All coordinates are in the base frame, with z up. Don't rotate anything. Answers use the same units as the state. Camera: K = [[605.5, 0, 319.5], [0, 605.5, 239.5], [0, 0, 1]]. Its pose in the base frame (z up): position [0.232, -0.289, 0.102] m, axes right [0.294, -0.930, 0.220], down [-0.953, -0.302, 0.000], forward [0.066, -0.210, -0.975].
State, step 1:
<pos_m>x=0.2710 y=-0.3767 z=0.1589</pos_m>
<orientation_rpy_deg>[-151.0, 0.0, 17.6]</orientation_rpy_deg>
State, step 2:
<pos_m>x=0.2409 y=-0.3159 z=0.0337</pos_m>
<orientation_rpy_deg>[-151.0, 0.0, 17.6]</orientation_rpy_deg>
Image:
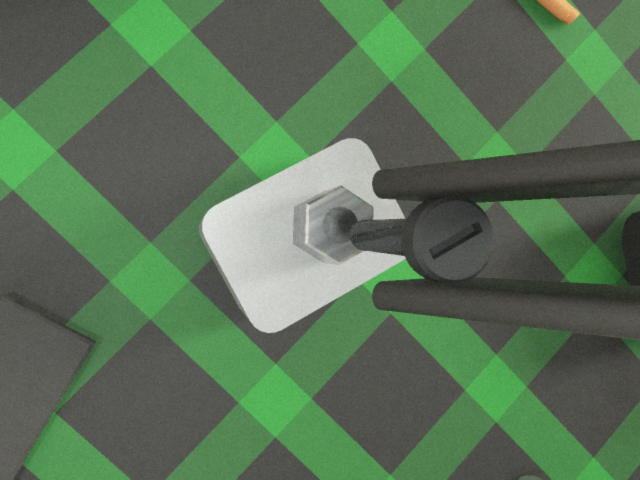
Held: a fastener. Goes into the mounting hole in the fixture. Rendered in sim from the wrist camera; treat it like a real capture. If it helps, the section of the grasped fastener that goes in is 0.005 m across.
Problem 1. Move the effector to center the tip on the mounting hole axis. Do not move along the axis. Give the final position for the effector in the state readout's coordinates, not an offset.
x=0.2415 y=-0.3123 z=0.0337
